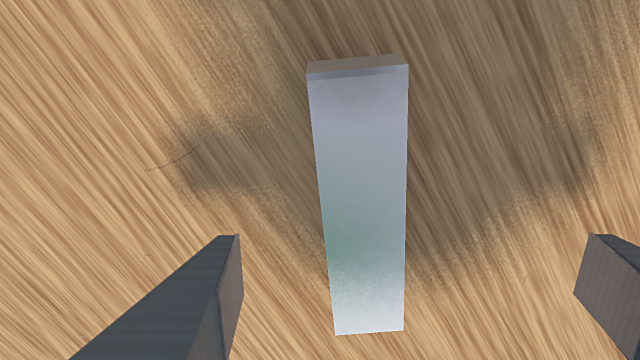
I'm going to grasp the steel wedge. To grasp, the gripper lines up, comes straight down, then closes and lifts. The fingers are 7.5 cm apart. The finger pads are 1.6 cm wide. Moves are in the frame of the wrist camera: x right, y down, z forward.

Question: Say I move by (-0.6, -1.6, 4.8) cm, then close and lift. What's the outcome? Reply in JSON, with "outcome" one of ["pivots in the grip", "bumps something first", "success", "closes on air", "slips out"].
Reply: {"outcome": "success"}

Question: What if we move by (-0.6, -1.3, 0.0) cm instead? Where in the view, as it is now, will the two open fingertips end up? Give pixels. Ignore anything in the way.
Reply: (215, 205) and (553, 204)

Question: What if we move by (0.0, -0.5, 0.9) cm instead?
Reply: (250, 235) and (559, 234)
